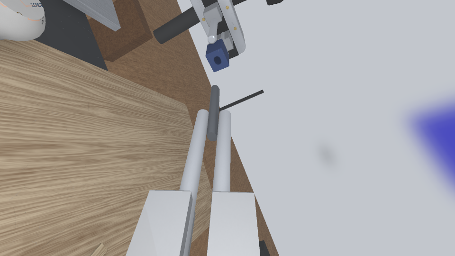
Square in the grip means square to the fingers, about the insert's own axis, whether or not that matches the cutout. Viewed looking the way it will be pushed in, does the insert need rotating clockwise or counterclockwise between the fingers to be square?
clockwise
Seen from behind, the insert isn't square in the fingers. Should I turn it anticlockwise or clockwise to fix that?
clockwise
